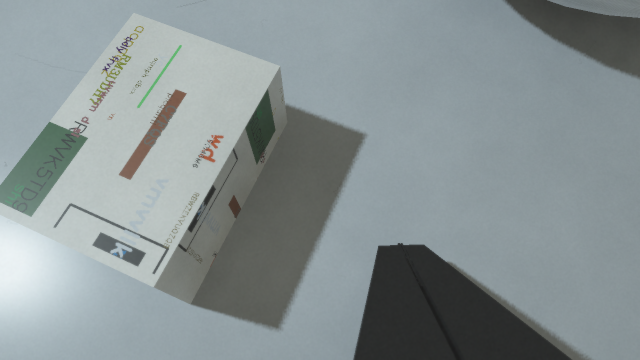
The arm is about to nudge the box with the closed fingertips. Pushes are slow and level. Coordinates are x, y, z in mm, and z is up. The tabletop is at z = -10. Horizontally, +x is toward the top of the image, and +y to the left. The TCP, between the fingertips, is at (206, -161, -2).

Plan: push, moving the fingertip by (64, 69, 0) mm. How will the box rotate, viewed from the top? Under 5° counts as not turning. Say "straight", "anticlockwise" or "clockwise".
anticlockwise
